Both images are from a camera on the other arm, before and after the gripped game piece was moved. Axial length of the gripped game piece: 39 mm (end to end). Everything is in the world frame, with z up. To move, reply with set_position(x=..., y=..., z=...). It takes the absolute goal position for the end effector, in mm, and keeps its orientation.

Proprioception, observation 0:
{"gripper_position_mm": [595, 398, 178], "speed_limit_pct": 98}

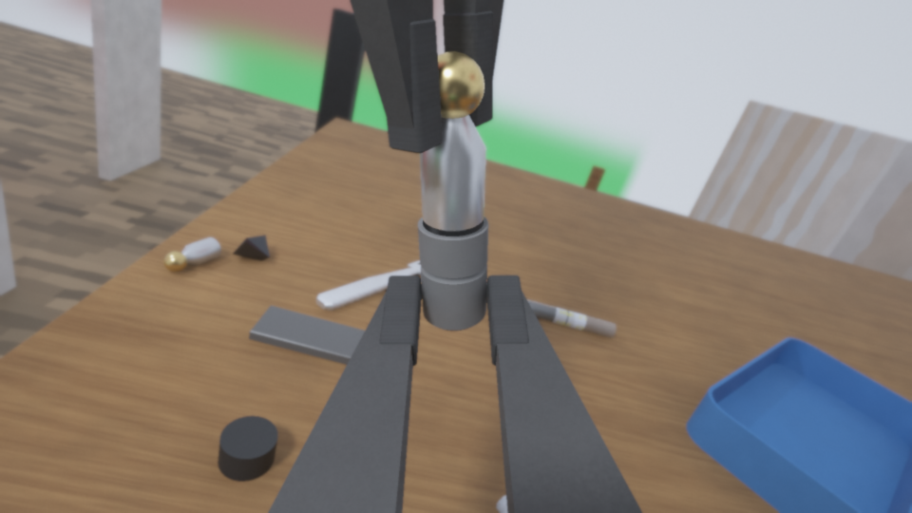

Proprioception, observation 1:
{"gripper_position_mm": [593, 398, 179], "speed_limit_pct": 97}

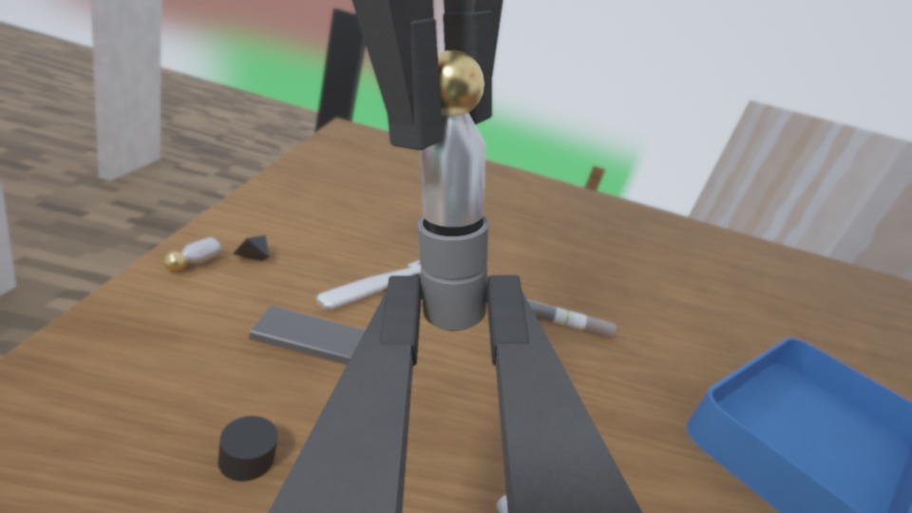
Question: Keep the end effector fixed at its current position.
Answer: set_position(x=593, y=398, z=179)

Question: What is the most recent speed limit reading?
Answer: 97%
